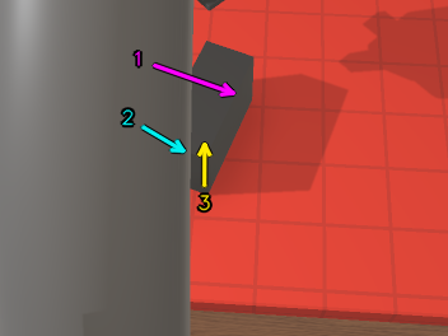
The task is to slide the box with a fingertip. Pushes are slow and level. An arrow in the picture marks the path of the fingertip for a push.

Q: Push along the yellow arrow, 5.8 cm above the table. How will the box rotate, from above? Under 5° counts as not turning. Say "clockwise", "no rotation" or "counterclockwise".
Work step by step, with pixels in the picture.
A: The push goes from (204, 185) to (204, 144).
In the picture, it goes mostly up.
The center of mass is at (207, 118). Projected to the push's height, it's at (206, 105).
The push's line passes through the center of mass.
Pushing up, through the center of mass, slides it with almost no turn.
Answer: no rotation
